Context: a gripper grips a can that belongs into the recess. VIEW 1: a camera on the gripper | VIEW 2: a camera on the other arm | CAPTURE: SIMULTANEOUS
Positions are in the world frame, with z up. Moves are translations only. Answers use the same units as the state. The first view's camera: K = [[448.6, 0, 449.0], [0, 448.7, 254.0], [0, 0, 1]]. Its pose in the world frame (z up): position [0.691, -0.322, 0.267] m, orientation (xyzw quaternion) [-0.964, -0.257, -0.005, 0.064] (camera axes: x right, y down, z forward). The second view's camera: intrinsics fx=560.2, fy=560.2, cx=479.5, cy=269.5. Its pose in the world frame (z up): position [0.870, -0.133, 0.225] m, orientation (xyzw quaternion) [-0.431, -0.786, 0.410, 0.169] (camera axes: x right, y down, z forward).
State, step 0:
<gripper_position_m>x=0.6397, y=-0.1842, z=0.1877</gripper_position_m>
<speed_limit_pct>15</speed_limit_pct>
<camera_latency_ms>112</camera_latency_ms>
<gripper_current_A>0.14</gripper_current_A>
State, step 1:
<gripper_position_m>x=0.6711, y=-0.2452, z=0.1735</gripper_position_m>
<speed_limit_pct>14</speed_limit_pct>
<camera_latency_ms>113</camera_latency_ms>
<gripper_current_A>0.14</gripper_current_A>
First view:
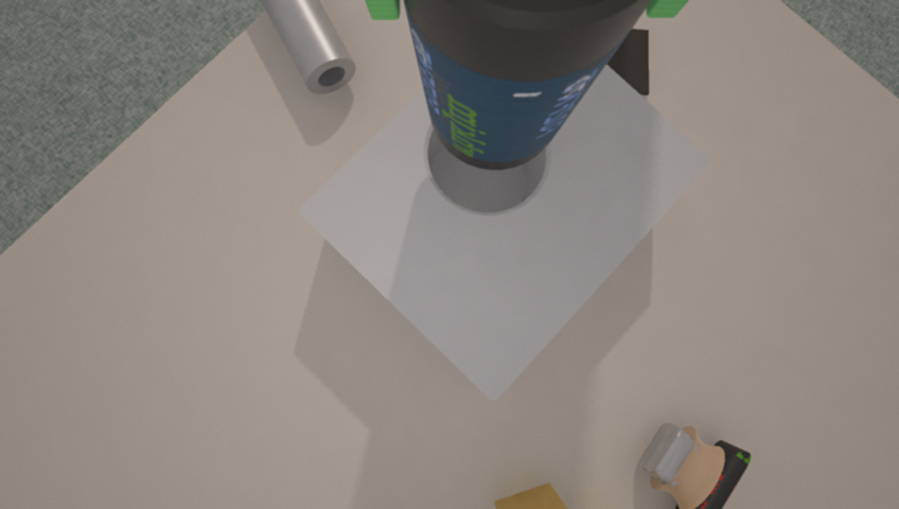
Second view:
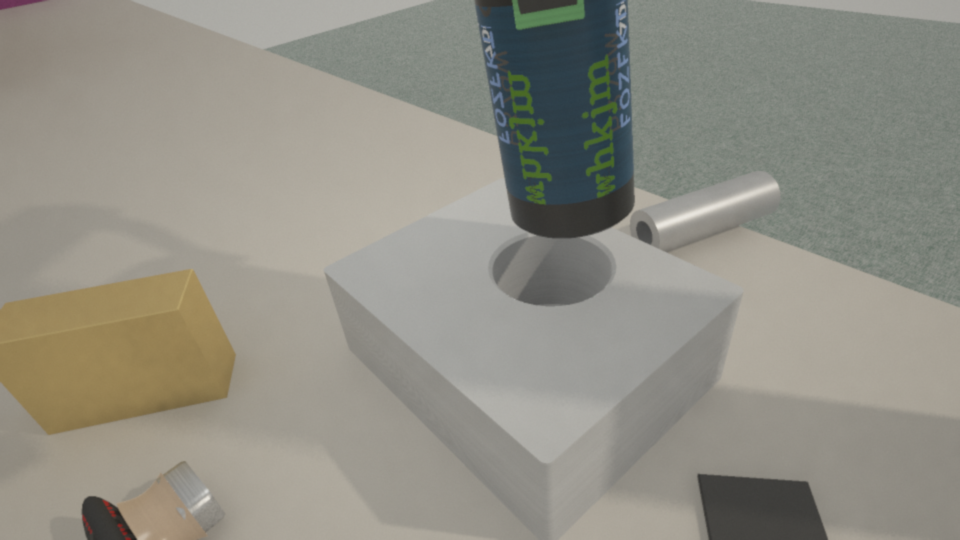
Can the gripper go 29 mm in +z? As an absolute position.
x=0.6711, y=-0.2452, z=0.2025

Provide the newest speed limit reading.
14%

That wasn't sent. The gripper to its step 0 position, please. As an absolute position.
x=0.6397, y=-0.1842, z=0.1877
